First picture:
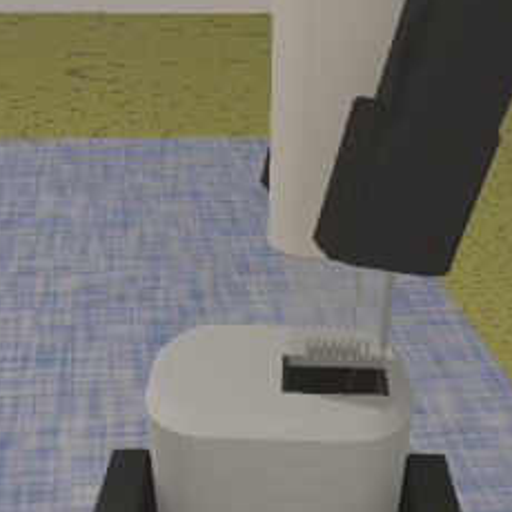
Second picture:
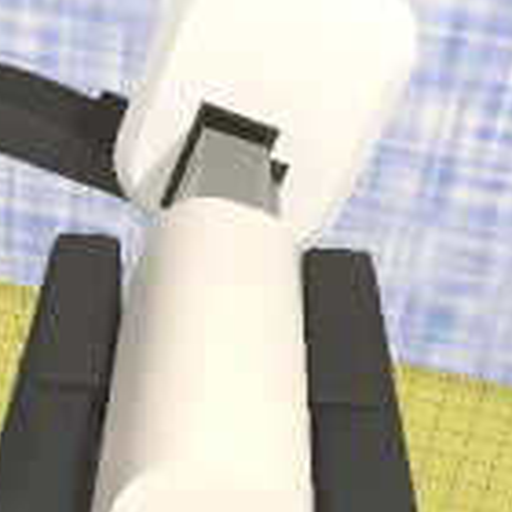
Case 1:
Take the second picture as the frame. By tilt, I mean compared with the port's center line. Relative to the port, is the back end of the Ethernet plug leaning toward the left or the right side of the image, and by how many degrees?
Toward the right side, 5 degrees
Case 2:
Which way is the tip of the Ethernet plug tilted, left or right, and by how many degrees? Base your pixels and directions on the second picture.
Left, 5 degrees
